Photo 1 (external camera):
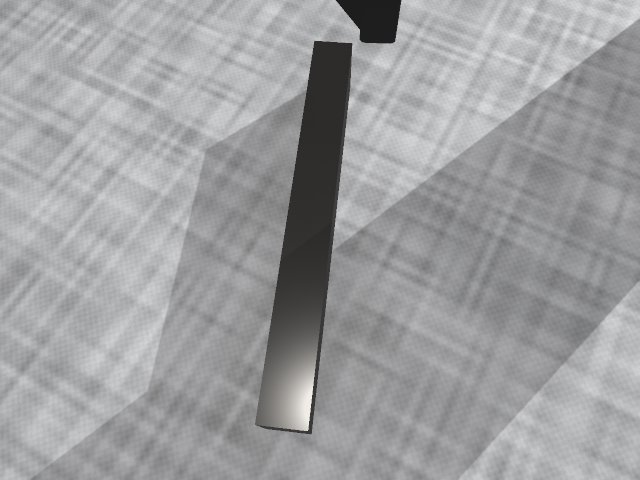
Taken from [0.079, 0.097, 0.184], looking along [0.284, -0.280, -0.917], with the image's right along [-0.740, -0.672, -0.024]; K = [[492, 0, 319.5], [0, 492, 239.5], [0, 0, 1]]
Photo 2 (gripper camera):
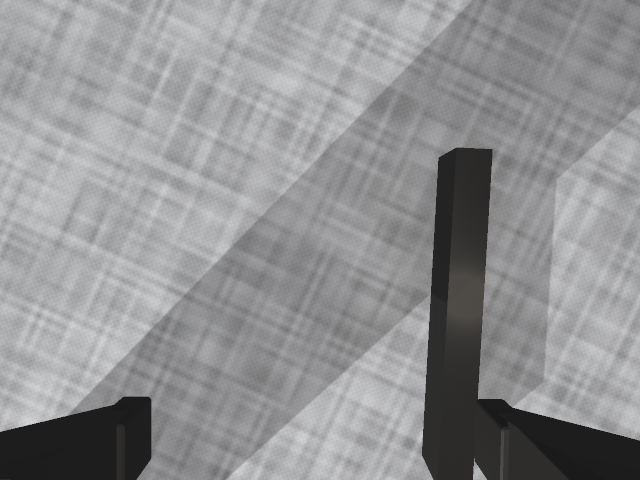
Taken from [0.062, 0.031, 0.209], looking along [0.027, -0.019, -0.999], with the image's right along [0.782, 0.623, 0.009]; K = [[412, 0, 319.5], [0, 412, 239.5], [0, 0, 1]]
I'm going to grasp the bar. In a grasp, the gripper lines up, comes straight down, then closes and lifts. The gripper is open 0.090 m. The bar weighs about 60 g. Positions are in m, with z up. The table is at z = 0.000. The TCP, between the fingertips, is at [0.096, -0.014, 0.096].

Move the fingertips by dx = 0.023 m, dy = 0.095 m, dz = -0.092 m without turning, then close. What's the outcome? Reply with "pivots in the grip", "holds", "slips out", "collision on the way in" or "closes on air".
holds

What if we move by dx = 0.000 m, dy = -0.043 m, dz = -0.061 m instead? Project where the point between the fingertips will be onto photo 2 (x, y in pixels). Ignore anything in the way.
[252, 436]

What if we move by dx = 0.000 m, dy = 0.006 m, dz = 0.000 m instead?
[327, 412]

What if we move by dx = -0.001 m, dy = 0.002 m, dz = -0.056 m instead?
[315, 359]

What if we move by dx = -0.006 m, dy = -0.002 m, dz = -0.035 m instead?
[298, 375]

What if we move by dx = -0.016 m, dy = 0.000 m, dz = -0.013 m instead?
[273, 378]
